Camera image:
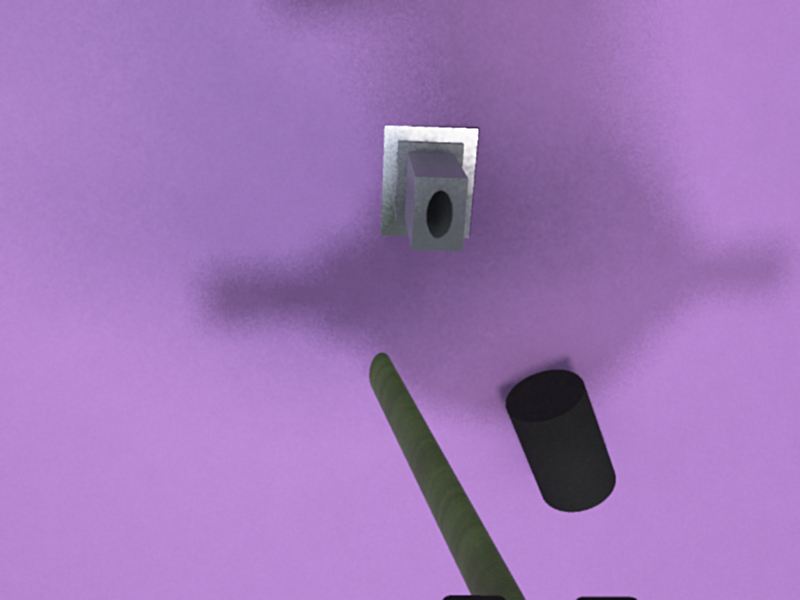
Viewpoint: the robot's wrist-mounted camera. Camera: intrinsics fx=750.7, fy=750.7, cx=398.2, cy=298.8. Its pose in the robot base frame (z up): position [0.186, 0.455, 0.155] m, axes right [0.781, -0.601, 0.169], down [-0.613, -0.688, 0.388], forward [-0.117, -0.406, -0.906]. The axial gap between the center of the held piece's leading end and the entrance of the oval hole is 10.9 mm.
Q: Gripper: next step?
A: Tilt the held piece's tail end 12° to the left and 3° nearer to the camera, pivoting on its tip. Move the held piece 16 mm to the right and 25 mm nearer to the camera. Then guide it straight in.
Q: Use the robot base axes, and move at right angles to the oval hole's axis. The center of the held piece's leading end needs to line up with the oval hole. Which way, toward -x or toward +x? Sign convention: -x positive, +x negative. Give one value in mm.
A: -25
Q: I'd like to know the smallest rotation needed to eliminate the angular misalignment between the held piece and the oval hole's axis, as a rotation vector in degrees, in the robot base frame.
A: [-8, -9, 0]
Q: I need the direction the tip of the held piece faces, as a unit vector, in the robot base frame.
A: [-0.07, 0.07, -0.99]
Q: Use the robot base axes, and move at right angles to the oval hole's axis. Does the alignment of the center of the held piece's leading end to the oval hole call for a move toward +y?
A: Yes
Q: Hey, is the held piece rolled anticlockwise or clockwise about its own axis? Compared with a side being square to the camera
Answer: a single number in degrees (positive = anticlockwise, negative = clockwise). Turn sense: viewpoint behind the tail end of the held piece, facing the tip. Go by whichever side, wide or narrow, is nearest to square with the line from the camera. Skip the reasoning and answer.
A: -24
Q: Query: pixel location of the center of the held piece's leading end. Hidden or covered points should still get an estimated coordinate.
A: (380, 372)
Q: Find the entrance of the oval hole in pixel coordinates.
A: (439, 214)
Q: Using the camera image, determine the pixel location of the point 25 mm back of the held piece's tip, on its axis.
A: (420, 448)
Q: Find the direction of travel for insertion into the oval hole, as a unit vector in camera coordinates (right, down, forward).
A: [-0.05, -0.39, 0.92]
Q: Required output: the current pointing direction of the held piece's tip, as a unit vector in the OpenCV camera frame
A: [-0.27, -0.39, 0.88]
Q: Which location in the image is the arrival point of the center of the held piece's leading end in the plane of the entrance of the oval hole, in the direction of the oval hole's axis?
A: (378, 346)
